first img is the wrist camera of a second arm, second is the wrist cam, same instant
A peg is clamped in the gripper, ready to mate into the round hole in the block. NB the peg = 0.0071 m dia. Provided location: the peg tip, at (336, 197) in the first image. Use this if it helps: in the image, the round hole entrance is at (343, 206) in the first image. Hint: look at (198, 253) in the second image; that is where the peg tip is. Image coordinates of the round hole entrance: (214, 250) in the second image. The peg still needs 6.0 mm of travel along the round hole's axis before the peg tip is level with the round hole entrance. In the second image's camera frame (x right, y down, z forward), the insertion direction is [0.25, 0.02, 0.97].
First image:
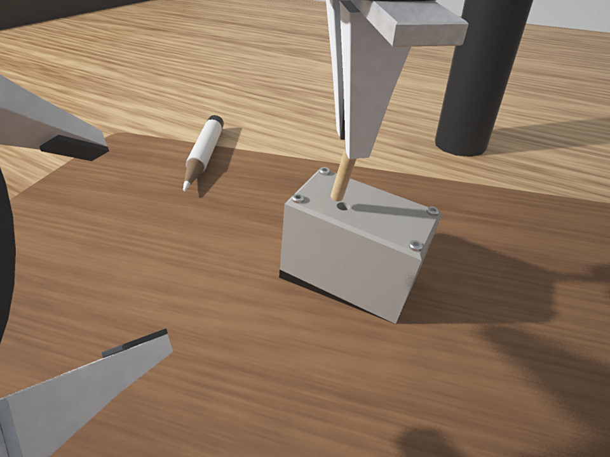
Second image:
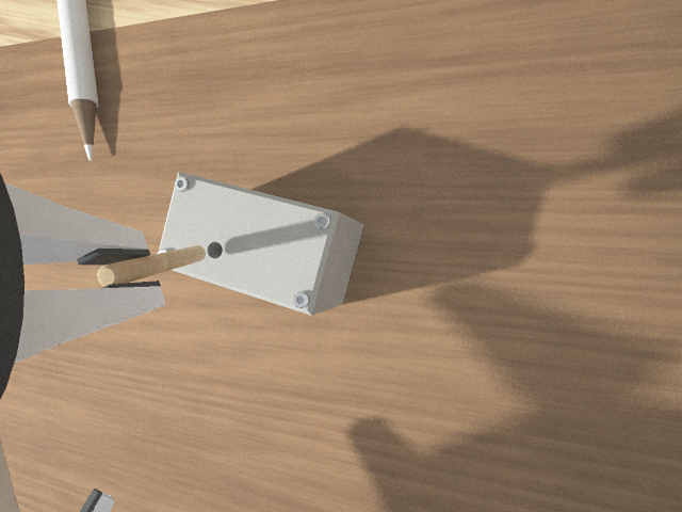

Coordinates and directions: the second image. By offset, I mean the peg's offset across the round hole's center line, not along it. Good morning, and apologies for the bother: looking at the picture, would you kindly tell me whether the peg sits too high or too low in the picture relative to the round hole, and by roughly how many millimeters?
Too low, by 1.8 mm
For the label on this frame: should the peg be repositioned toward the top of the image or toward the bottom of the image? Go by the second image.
Top
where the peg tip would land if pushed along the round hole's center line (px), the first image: (335, 206)
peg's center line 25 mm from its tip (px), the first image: (347, 164)
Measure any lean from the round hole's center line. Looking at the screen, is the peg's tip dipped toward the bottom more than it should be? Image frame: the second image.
No
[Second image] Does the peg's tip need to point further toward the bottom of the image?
Yes
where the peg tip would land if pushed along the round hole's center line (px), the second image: (206, 253)
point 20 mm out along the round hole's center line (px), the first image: (348, 176)
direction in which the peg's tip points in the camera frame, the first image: [-0.15, 0.62, 0.77]
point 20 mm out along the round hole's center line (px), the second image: (188, 248)
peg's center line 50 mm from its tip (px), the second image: (126, 271)
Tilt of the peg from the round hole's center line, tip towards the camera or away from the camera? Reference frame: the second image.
away
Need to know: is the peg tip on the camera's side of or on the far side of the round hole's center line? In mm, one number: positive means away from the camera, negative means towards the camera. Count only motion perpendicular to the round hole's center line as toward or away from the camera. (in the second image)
4.2
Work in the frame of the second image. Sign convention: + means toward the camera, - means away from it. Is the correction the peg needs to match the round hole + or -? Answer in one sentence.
The correction is +.
